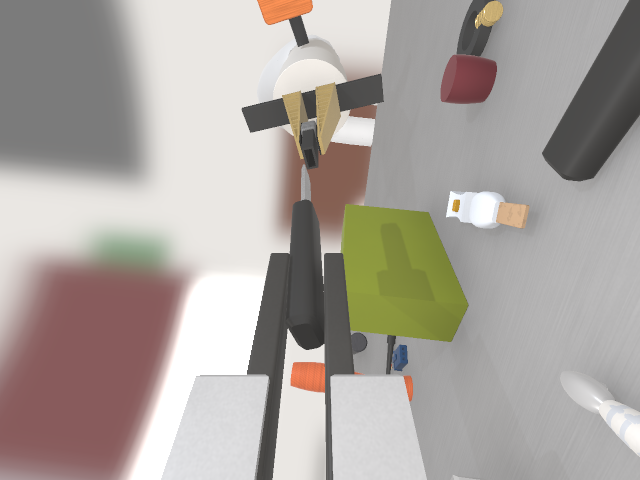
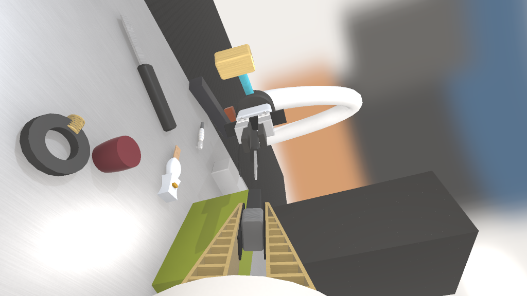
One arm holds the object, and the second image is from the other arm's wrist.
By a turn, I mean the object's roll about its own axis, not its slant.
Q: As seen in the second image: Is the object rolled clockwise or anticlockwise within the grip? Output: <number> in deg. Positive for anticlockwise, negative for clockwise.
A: -16
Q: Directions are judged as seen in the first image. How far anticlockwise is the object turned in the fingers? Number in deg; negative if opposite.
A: 16
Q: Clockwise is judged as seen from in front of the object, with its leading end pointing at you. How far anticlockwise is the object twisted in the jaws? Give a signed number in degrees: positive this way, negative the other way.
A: -16
